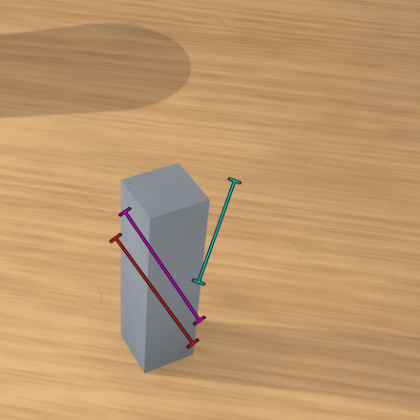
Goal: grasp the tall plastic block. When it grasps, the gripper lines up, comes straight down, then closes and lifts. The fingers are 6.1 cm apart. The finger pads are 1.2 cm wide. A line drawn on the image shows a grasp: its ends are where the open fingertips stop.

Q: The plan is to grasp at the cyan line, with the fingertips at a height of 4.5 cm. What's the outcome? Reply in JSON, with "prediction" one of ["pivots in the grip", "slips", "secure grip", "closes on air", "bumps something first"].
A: {"prediction": "bumps something first"}
